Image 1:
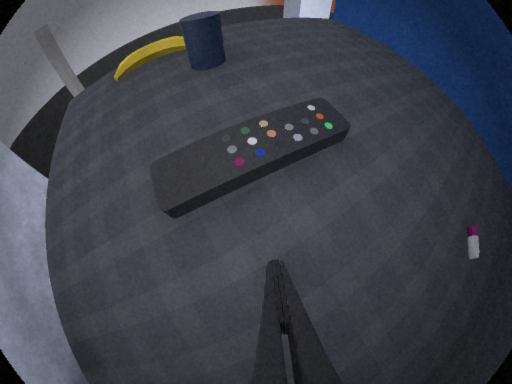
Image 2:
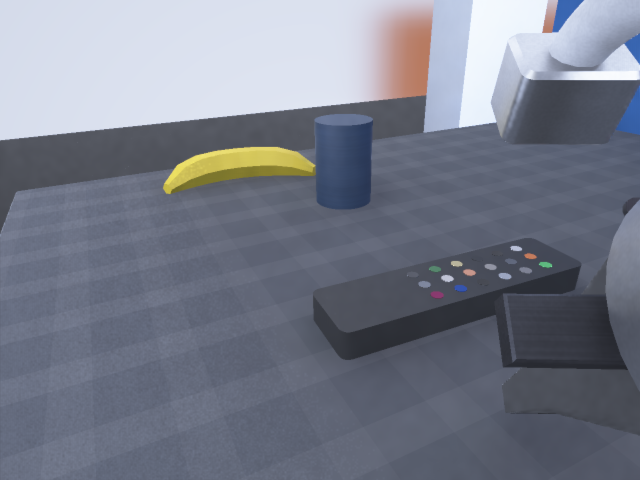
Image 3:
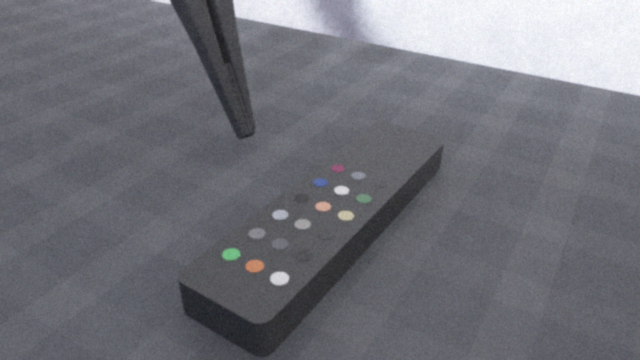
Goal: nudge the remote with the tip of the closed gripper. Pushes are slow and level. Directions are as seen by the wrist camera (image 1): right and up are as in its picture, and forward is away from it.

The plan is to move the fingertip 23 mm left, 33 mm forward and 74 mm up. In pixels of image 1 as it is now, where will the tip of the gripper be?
(240, 152)

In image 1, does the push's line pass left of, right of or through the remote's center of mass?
Left of it

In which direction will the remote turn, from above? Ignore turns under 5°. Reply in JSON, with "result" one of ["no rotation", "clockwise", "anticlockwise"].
{"result": "clockwise"}

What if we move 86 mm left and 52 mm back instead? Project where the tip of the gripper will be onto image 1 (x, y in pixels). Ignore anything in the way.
(90, 290)

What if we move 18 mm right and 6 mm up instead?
(305, 255)
